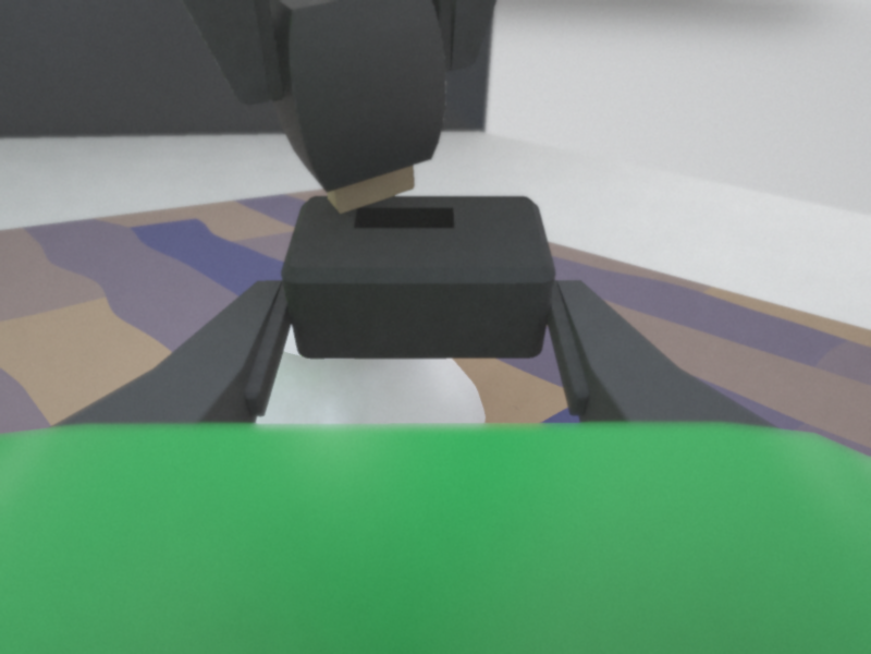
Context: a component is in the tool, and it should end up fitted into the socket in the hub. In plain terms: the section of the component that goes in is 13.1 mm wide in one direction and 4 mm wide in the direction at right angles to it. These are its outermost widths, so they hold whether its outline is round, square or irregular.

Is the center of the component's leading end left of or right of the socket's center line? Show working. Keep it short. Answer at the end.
Tip at [372, 195], socket at [404, 217]
Gap along the axis ≈ 1.0 mm
Pushed straight in, it lands at [372, 201]
Its miss has a component of 31.0 px left
Scale that way ≈ 6.51 px/mm
Offset = 31.0 / 6.51 = 4.8 mm
Answer: left
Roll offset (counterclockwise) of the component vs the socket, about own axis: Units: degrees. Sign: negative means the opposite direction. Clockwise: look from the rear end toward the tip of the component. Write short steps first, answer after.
Across its tip, its midline runs from [335, 207] to [407, 184]
Matched to the socket, that would run from [332, 197] to [412, 194]
So it's rolled about 29° counterclockwise
Answer: 29
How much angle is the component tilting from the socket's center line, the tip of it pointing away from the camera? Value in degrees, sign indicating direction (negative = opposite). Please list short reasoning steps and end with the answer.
If it were straight, the component would be seen about 60° from end-on
It's seen about 59° from end-on
Its rear end leans 60 - 59 = 1° toward the camera, so its tip points away from the camera
Answer: 1
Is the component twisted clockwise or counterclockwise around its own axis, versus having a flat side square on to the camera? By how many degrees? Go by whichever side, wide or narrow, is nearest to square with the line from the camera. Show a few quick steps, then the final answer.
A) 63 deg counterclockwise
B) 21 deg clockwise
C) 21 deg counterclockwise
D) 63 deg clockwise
Across its tip, its midline runs from [335, 207] to [407, 184]
Square to the camera, that would run from [332, 200] to [411, 191]
So it's rolled about 21° counterclockwise
Answer: C
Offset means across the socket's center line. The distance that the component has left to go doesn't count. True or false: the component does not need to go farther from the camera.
True
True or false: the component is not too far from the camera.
False
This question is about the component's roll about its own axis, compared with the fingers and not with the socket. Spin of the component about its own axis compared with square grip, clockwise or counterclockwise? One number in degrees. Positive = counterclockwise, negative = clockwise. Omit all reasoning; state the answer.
3
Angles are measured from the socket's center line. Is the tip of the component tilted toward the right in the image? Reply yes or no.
yes
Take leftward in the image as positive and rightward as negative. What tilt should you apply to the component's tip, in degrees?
3°
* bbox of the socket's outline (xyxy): [353, 207, 454, 228]
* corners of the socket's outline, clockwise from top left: [357, 207], [453, 207], [454, 228], [353, 228]
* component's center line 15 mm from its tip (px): [360, 101]
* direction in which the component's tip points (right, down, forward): [0.04, 0.71, 0.70]
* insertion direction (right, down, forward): [0.00, 0.74, 0.67]
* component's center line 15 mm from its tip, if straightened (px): [365, 99]
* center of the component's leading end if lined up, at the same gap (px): [404, 211]
